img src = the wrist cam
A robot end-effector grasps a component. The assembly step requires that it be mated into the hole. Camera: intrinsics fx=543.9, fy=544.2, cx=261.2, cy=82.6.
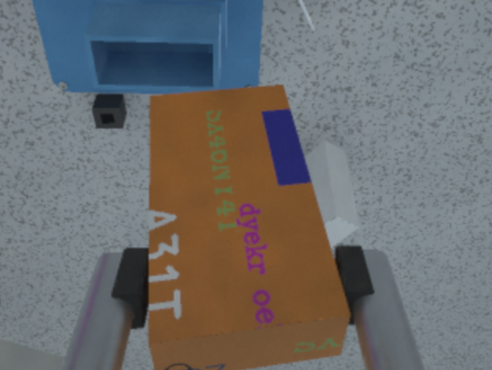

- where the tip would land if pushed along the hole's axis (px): (221,57)
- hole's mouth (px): (154,64)
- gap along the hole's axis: 33.7 mm
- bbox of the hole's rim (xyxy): [90, 40, 213, 87]

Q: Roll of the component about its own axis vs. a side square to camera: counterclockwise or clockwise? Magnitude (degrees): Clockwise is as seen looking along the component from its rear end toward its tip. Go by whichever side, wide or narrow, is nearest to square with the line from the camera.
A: 4° clockwise

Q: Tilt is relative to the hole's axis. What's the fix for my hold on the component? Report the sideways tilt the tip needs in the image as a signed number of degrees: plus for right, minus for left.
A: 8°

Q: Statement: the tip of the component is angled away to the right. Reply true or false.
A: false
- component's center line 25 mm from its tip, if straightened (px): (215,161)
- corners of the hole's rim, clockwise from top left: (90,40), (212,43), (213,87), (98,84)
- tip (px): (218,111)

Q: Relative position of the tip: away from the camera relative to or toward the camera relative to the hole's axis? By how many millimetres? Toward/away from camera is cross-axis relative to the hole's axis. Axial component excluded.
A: 8.9 mm toward

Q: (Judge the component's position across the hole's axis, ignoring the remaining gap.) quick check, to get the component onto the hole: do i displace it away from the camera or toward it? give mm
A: away from the camera, 8.9 mm
